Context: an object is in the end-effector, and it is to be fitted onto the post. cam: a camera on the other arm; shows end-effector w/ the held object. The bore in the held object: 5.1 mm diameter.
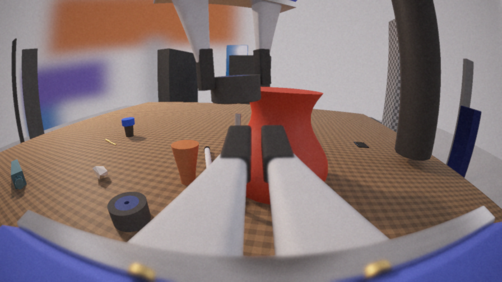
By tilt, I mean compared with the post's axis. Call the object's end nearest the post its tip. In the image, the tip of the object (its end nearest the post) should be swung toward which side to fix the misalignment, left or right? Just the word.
left
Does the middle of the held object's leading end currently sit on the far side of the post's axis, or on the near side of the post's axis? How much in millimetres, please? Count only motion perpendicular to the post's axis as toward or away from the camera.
Can't tell exactly from this view: somewhere between 13.0 mm to the near side and 5.0 mm to the far side. I'd look again from closer, or from another side.
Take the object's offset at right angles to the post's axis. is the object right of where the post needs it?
no
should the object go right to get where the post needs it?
yes
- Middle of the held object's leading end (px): (236, 100)
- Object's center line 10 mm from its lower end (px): (235, 87)
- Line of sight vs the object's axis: 82°
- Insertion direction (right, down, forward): [-0.03, 0.95, 0.31]
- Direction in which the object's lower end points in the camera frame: [0.04, 0.94, 0.34]
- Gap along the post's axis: 11.0 mm
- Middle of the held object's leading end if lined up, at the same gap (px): (238, 100)
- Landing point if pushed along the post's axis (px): (236, 114)
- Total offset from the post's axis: 1.7 mm
